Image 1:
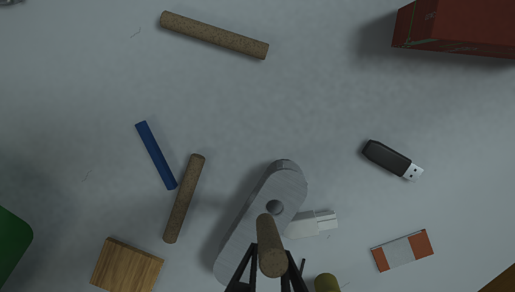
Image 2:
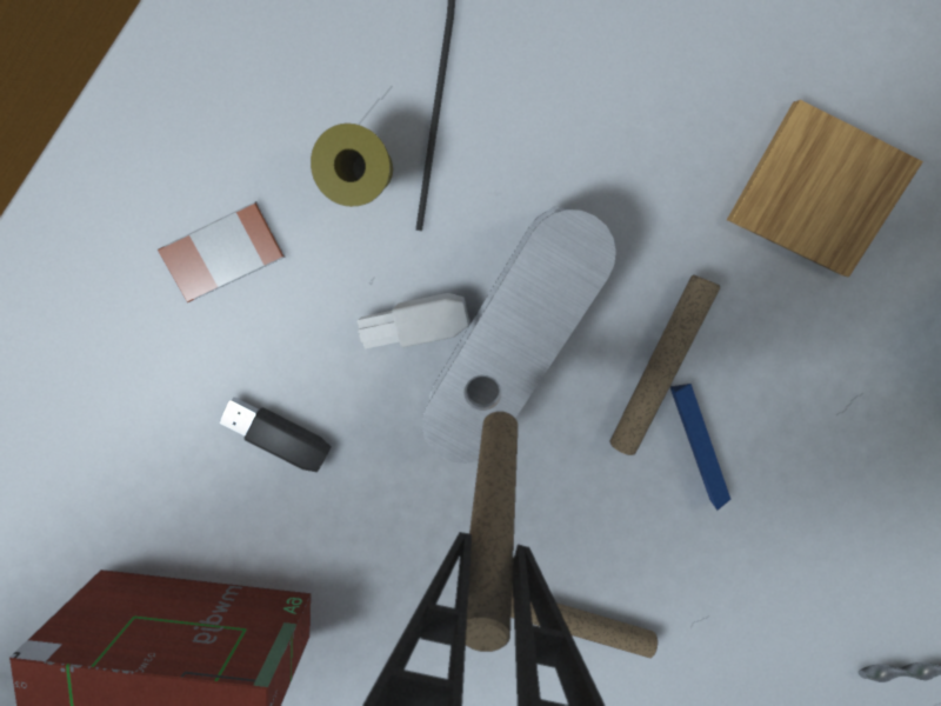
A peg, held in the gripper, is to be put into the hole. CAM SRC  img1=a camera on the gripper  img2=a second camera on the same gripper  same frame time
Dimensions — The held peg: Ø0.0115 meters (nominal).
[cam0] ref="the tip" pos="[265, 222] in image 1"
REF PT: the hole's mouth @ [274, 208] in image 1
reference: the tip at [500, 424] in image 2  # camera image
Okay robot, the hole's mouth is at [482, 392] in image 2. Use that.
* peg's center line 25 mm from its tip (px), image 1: [267, 231]
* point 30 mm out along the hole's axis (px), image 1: [275, 228]
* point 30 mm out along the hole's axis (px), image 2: [480, 425]
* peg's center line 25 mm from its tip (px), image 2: [496, 477]
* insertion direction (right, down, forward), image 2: [0.04, -0.27, 0.96]
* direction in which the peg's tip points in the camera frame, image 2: [0.09, -0.50, 0.86]
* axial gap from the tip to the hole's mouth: 24.7 mm
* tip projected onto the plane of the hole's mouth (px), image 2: [500, 397]
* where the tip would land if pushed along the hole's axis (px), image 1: [265, 205]
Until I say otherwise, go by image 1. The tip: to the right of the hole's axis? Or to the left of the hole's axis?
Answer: left
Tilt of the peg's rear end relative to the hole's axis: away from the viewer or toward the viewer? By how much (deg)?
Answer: 15 degrees toward
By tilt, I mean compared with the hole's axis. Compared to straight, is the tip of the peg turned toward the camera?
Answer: No
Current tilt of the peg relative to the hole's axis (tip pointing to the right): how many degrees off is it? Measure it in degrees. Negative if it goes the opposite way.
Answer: -3
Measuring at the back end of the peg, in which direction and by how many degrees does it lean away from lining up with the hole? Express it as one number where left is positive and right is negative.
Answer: -3°
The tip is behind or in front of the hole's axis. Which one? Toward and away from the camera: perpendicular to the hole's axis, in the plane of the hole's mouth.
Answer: in front
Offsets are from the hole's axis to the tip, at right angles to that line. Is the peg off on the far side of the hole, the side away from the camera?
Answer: No
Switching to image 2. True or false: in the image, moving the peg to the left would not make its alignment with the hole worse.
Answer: True
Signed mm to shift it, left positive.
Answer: 6.3 mm
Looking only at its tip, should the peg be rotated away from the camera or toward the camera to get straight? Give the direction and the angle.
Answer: Away from the camera, 15°
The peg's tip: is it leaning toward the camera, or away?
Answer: toward
